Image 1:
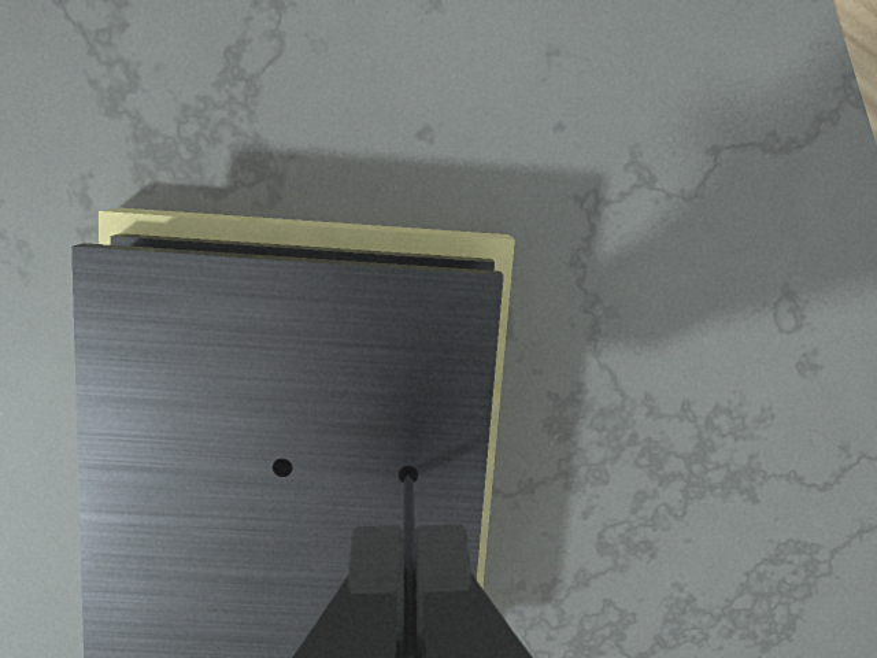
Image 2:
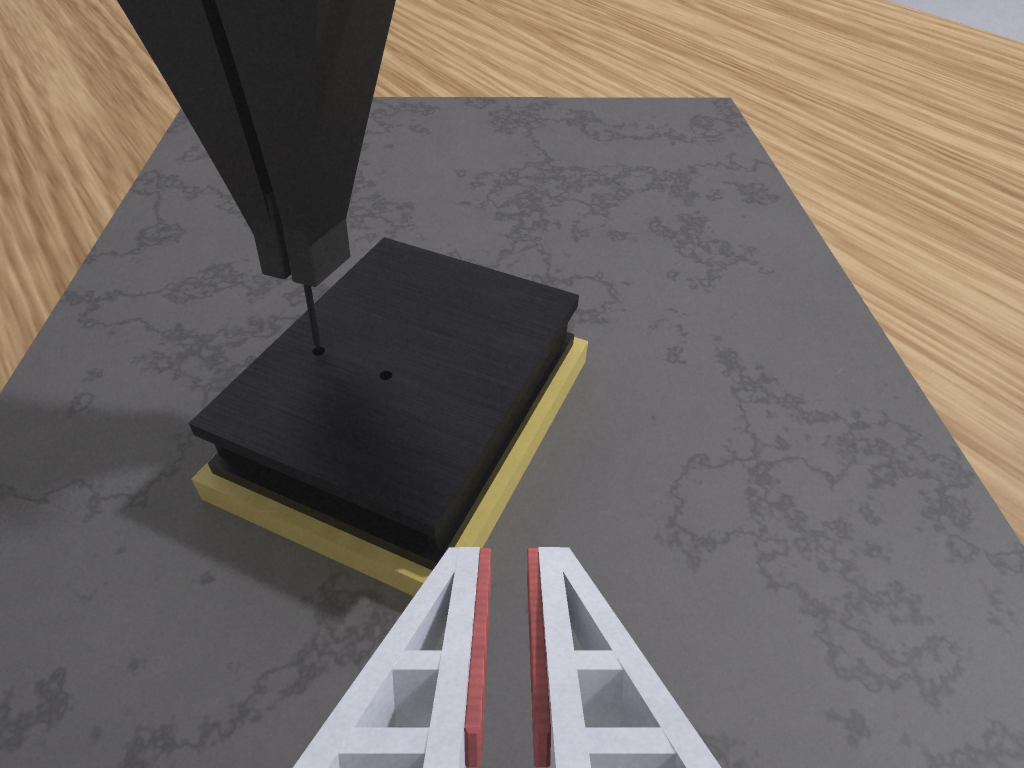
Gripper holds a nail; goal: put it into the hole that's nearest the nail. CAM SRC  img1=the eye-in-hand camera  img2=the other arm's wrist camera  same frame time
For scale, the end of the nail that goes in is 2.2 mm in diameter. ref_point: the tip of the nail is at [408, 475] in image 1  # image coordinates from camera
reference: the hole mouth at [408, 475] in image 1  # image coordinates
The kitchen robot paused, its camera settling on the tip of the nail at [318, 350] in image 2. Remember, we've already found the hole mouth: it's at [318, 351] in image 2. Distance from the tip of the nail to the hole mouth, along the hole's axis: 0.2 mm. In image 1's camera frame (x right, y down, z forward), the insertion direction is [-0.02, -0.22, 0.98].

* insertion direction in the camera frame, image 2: [-0.02, 0.70, 0.72]
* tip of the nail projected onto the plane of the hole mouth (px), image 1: [408, 475]
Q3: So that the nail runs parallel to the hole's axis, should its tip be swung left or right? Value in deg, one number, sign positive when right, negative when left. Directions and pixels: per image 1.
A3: 1.5
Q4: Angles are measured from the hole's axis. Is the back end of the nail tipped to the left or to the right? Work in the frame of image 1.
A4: right
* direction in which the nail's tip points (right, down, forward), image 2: [-0.04, 0.77, 0.64]
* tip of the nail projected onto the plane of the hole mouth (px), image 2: [318, 351]
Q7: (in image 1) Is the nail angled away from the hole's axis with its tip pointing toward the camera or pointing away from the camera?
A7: toward
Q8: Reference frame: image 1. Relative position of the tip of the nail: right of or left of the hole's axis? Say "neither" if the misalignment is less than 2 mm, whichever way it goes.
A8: neither
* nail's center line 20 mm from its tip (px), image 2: [309, 299]
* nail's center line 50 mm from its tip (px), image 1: [410, 647]
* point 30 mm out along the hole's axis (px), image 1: [405, 546]
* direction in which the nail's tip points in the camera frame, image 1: [-0.04, -0.32, 0.95]
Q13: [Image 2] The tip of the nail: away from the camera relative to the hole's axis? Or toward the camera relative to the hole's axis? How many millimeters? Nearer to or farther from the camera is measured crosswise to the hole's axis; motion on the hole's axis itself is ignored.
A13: 0.0 mm
